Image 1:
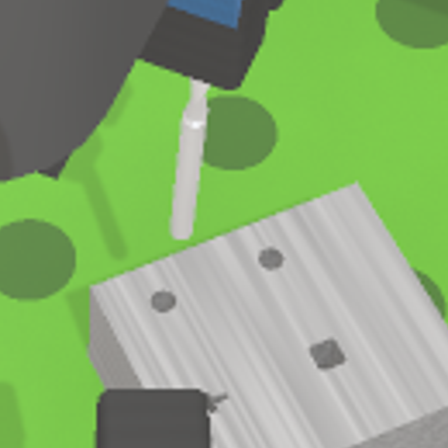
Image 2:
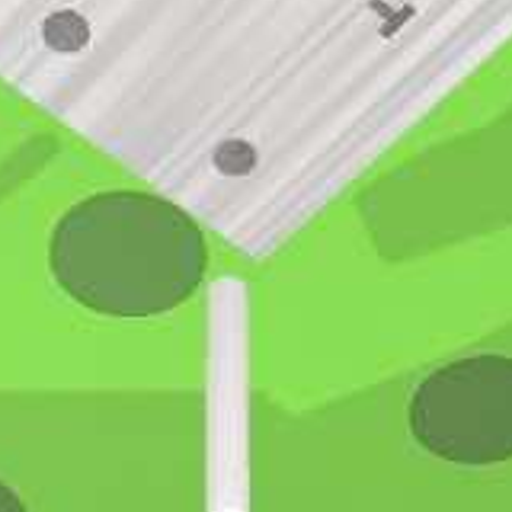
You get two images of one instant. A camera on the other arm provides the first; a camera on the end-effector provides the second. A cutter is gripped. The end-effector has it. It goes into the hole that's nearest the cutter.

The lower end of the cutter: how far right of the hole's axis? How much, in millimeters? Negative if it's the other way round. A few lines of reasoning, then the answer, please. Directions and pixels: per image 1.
Leading end at (181, 232), hole at (163, 301)
Gap along the axis ≈ 19.3 mm
Pushed straight in, it lands at (172, 300)
Its miss has a component of 9.6 px right
Scale that way ≈ 6.27 px/mm
Offset = 9.6 / 6.27 = 1.5 mm
=> 1.5

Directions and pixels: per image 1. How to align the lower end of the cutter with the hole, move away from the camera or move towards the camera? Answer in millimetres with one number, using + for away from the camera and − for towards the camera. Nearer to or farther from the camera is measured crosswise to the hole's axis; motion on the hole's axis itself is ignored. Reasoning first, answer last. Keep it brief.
Image 1: leading end at (181, 232), hole at (163, 301)
Image 2: leading end at (227, 289), hole at (235, 157)
Let g be the gap along the axis, d the offset away from image 1's camera, and s the offset to the right in image 1
s ≈ 1.5 mm
In image 1 it looks 10.3 mm out along the axis: 0.52 g + 0.85 d = 10.3
In image 2 it looks -0.7 mm across the axis (right is positive): -0.96 d - 0.29 s = -0.7
Solving: g = 19.4 mm, d = 0.3 mm
=> -0.3

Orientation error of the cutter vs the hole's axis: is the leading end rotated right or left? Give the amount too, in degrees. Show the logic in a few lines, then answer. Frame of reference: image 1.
Leading end at (181, 232)
30 mm back along its center line: (196, 101)
If it were straight, that would be at (196, 101)
The difference has a component of 0.0 px left
At about 7.66 px/mm, that's 0.0 / 7.66 = 0.0 mm
Its rear end leans asin(0.0 / 30) = 0° that way
=> 0 deg
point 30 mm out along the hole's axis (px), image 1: (175, 190)
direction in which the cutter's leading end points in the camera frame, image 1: [0.03, 0.41, 0.91]
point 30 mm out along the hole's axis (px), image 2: (236, 389)
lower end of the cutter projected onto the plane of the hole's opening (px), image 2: (227, 144)
